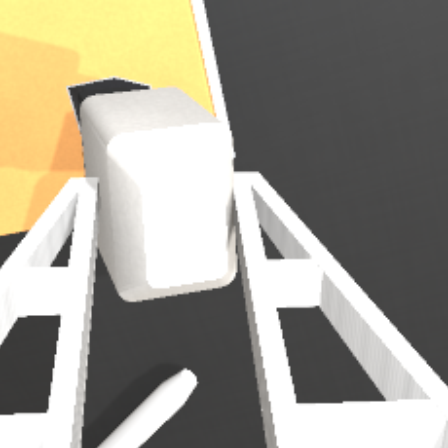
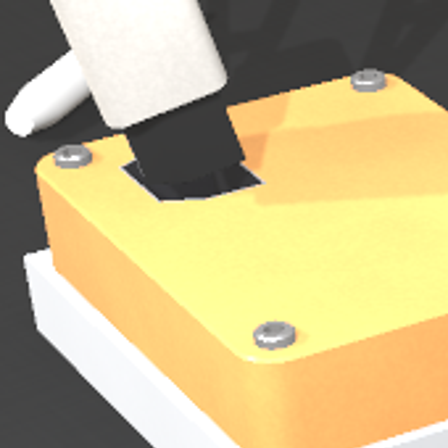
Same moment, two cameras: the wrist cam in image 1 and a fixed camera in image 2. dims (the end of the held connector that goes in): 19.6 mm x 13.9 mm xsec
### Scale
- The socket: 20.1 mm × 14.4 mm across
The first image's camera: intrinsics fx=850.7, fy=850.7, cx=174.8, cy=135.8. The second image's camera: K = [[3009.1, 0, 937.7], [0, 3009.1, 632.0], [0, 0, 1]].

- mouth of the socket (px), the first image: [120, 127]
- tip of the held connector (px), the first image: [120, 140]
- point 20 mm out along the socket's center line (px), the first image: [116, 184]
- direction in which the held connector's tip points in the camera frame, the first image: [-0.26, -0.26, 0.93]
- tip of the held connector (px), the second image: [181, 140]
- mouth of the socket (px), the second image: [187, 172]
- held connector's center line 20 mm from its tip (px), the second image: [134, 29]
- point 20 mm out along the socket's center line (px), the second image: [167, 39]
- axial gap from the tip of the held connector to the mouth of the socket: 4.9 mm
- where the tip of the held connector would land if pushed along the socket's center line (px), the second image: [186, 172]
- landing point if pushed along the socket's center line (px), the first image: [121, 127]
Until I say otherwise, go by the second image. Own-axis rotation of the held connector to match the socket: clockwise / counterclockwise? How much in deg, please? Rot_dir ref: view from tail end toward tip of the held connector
counterclockwise, 11 degrees
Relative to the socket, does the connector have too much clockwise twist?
Yes.
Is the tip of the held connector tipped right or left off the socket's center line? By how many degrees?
right, 11 degrees
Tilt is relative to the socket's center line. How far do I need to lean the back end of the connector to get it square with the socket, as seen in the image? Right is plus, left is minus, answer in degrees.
11°
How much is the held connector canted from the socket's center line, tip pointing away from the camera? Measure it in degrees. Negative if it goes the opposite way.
15
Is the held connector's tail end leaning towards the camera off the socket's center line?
yes
